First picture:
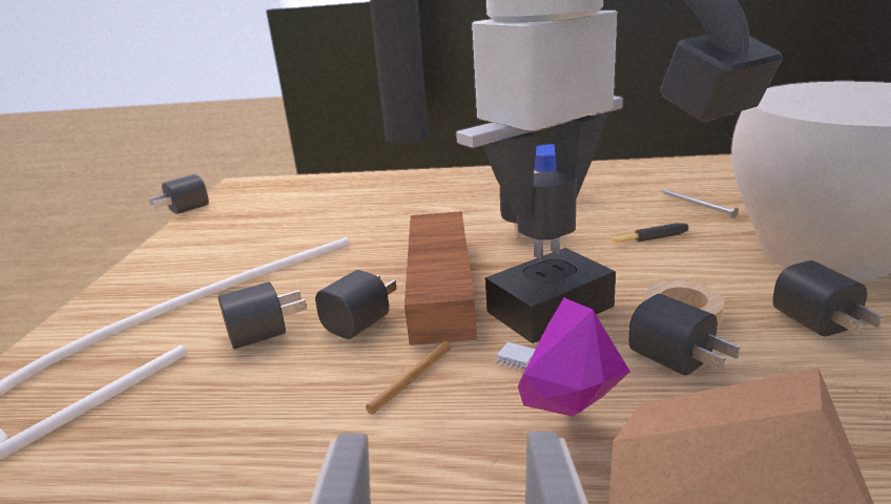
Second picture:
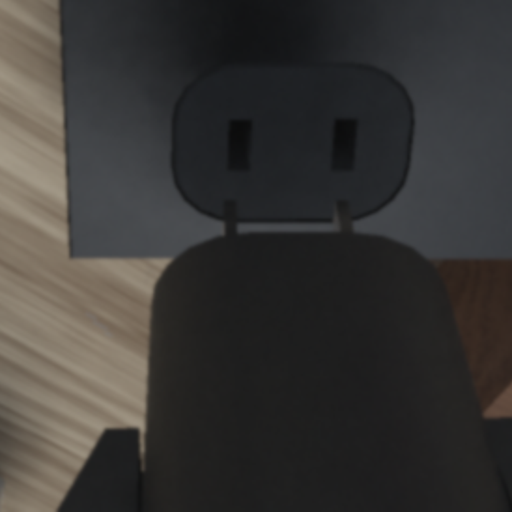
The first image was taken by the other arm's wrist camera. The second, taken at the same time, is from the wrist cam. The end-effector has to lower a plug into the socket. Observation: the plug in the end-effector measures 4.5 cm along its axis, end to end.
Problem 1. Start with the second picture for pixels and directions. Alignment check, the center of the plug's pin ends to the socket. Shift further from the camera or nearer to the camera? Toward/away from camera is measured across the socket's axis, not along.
nearer

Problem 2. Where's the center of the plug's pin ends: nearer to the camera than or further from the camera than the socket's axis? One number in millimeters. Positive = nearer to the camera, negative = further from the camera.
-4

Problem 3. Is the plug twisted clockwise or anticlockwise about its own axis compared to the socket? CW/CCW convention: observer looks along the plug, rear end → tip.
anticlockwise

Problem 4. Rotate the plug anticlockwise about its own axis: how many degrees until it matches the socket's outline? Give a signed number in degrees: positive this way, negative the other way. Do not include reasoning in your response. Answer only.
-2.1

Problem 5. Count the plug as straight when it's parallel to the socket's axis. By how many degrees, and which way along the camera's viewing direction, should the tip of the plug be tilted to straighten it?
2.9° away from the camera

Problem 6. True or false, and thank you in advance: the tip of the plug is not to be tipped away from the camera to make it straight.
False

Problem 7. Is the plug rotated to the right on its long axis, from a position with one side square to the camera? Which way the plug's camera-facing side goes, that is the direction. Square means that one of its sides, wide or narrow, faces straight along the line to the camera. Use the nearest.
yes

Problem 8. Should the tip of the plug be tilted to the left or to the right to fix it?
The tip should be tilted to the left.

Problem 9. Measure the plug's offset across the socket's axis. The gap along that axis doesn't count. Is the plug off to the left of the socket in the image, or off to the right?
It's off to the left.

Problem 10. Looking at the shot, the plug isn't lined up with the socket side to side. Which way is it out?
Left

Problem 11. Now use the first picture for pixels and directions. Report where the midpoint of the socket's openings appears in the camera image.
x=549, y=270

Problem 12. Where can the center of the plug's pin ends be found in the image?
x=547, y=255

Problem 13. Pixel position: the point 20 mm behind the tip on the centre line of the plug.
x=546, y=222

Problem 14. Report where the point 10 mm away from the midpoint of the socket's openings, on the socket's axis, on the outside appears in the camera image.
x=549, y=255

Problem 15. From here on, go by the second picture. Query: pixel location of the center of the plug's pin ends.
x=284, y=218

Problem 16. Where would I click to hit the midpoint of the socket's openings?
x=291, y=145

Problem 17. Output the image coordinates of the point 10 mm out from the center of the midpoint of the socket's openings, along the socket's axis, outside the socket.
x=303, y=202

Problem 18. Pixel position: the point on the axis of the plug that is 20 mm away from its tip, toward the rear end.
x=301, y=372

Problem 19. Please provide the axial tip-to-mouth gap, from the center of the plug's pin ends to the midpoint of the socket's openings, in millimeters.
8

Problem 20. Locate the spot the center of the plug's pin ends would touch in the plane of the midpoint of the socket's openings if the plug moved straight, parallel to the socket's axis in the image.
x=276, y=174

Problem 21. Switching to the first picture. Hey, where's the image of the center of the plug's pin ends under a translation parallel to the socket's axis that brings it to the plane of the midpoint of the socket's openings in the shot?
x=547, y=267
